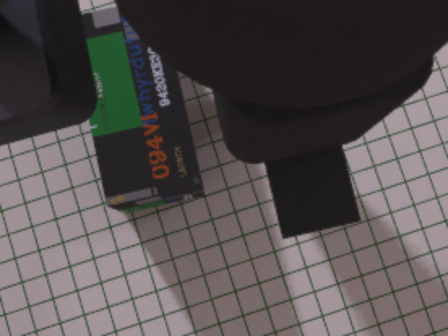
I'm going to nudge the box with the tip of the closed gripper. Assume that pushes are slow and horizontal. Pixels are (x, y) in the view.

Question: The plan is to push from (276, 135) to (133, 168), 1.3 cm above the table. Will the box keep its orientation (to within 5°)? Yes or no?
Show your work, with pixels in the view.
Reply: In the view, it goes mostly left.
The center of mass is at (141, 112). Projected to the push's height, it's at (144, 118).
The push's line passes below the center of mass.
Pushing left, below the center of mass, turns it clockwise.
Answer: No
